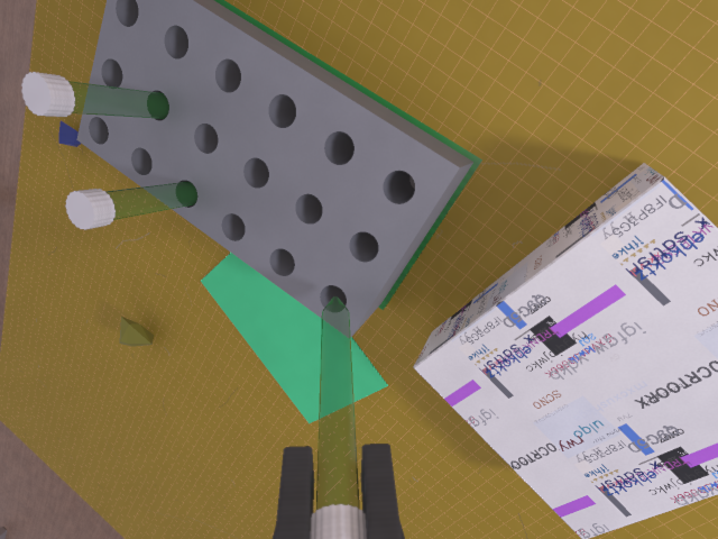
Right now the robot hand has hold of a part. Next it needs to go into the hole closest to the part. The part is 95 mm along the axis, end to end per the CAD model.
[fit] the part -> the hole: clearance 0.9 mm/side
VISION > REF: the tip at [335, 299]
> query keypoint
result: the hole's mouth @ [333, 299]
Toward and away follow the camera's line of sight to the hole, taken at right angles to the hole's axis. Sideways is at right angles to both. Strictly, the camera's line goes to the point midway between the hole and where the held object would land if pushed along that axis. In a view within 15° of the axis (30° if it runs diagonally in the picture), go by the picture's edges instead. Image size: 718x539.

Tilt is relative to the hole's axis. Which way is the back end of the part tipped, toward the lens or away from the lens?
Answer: Toward the lens
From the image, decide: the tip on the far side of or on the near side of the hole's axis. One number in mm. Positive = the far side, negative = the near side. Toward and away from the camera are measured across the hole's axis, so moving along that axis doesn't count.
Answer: -5.4
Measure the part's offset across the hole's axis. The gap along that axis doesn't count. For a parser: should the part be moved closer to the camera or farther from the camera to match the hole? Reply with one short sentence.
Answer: It should be moved farther from the camera.
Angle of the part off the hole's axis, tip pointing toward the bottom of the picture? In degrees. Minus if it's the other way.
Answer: -29
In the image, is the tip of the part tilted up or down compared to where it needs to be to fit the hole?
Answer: up
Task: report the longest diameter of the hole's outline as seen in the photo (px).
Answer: 29 px
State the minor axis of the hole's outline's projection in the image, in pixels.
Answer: 25 px
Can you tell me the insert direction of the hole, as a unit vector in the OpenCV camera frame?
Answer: [0.35, -0.27, 0.90]
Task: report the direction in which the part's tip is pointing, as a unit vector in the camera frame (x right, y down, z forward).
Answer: [-0.05, -0.57, 0.82]
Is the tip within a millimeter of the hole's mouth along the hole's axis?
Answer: no
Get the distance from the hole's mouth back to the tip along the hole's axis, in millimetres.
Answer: 7.5 mm
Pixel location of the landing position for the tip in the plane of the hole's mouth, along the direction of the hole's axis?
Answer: [342, 293]
